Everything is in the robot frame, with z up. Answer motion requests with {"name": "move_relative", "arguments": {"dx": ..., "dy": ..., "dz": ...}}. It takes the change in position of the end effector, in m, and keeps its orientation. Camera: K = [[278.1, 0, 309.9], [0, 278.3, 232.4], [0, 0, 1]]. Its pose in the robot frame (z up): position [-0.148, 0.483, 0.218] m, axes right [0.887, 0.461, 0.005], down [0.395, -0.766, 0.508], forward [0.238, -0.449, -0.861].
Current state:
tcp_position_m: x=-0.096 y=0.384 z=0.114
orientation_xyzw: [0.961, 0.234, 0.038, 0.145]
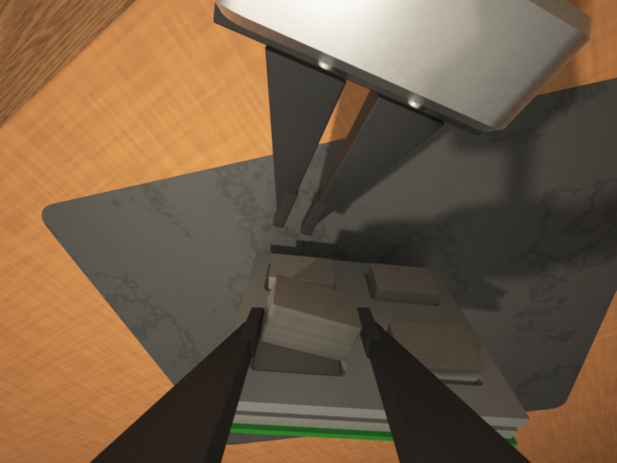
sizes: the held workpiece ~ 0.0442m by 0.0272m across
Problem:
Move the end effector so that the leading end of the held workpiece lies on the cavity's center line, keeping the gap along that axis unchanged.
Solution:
{"name": "move_relative", "arguments": {"dx": -0.001, "dy": 0.000, "dz": 0.000}}
